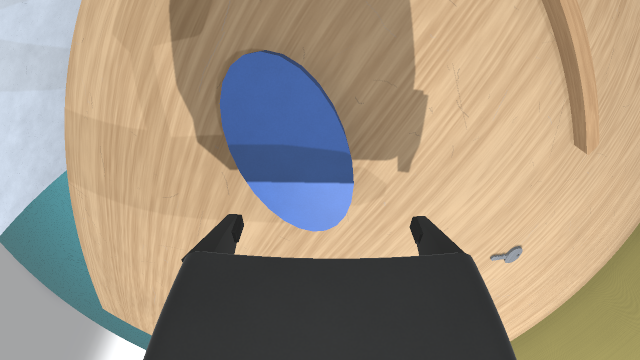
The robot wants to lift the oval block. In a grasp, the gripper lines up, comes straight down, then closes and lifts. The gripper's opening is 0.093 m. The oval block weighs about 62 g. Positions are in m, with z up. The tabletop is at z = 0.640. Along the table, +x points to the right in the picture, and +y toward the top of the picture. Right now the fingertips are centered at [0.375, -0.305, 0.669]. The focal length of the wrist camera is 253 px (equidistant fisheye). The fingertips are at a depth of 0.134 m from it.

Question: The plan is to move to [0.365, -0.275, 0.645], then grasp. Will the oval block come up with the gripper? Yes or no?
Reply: Yes

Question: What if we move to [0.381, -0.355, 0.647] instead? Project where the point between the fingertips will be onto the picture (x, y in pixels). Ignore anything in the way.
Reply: [334, 252]

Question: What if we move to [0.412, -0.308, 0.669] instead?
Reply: [394, 224]

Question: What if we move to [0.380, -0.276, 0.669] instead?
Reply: [340, 176]
